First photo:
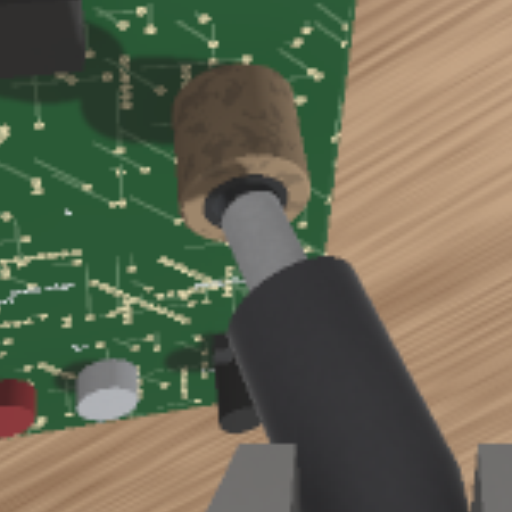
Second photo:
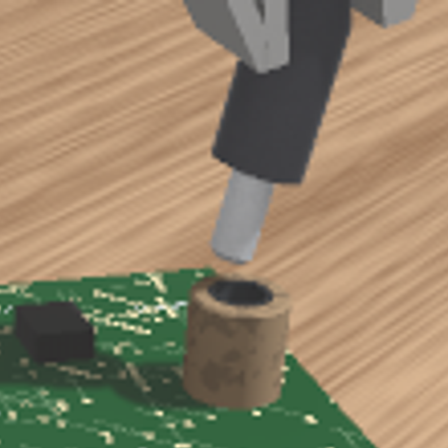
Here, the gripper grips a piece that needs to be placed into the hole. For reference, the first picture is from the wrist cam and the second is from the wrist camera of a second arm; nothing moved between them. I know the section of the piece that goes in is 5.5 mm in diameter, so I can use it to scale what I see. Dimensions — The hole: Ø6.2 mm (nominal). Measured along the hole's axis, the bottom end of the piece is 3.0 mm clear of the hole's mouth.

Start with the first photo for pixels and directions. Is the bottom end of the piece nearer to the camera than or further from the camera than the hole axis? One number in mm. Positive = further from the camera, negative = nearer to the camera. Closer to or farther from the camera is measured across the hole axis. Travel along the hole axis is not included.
-3.5
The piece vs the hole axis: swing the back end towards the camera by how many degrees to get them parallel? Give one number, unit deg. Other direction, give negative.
0
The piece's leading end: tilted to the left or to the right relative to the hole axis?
Left
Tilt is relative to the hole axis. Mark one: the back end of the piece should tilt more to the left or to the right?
left
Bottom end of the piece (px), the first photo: [246, 206]
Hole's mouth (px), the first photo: [246, 202]
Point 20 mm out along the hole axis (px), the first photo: [273, 412]
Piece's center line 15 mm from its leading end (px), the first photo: [312, 347]
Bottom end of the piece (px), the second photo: [229, 258]
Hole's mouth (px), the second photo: [240, 293]
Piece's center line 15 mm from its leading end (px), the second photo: [267, 132]
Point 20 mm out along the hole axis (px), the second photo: [257, 125]
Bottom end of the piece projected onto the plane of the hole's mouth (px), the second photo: [226, 281]
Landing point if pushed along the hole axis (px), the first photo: [243, 179]
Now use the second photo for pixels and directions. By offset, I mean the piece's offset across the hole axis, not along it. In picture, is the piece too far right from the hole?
No
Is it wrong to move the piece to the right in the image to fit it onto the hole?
No
